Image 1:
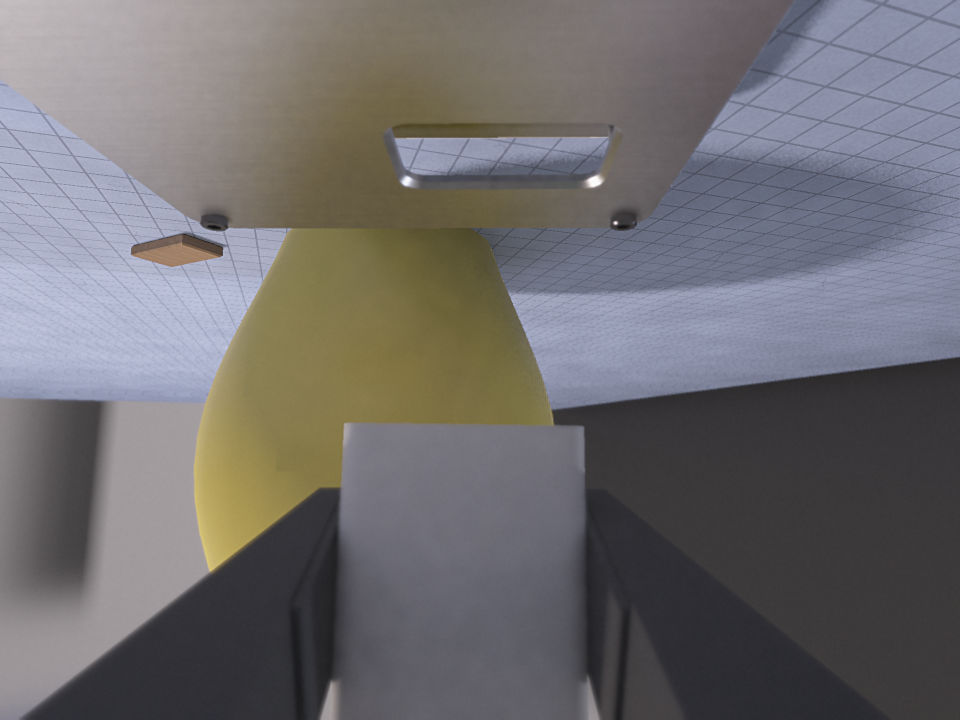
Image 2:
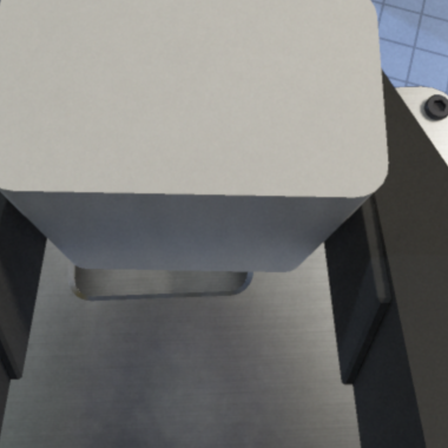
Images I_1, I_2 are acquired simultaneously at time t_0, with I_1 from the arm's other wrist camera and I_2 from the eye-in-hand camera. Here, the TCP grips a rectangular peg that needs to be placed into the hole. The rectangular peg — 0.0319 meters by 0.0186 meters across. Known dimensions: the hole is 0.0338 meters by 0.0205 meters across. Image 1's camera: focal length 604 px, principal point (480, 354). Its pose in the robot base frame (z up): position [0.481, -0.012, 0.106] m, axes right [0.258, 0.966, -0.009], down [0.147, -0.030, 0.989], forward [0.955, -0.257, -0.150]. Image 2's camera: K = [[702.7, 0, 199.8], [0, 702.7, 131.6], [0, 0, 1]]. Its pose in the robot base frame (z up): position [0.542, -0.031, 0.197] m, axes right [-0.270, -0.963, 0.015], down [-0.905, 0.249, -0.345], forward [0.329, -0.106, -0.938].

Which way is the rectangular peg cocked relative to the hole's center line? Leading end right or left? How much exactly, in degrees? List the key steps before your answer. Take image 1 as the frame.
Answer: Leading end at (464, 427)
30 mm back along its center line: (460, 649)
If it were straight, that would be at (461, 648)
The difference has a component of 0.6 px left
At about 7.33 px/mm, that's 0.6 / 7.33 = 0.1 mm
Its rear end leans asin(0.1 / 30) = 0° that way
Final answer: 0 degrees

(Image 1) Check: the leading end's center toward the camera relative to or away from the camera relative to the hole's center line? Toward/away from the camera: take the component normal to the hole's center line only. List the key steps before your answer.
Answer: Leading end at (464, 427), hole at (501, 159)
Gap along the axis ≈ 42.9 mm
Pushed straight in, it lands at (468, 148)
Its miss has a component of 10.8 px toward the camera
Scale that way ≈ 3.02 px/mm
Offset = 10.8 / 3.02 = 3.6 mm
Final answer: toward

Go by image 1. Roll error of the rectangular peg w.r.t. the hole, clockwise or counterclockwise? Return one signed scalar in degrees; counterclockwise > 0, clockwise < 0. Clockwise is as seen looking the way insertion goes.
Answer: -3

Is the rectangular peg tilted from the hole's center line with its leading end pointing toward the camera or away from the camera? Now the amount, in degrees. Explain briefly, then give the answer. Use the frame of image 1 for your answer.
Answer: Leading end at (464, 427)
30 mm back along its center line: (460, 649)
If it were straight, that would be at (461, 648)
The difference has a component of 1.3 px toward the camera
At about 2.45 px/mm, that's 1.3 / 2.45 = 0.5 mm
Its rear end leans asin(0.5 / 30) = 1° that way, so its leading end points away from the camera
Final answer: away, 1 degree
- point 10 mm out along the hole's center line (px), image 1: (501, 219)
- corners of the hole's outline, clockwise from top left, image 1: (385, 127), (620, 125), (597, 186), (406, 187)
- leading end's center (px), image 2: (186, 202)
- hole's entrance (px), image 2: (160, 239)
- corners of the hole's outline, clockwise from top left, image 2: (74, 192), (243, 186), (249, 289), (72, 296)
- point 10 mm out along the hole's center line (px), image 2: (158, 228)
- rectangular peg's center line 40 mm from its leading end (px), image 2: (186, 89)
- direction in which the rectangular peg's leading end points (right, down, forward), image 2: [-0.02, 0.33, 0.94]
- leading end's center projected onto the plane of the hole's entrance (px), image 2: (187, 257)
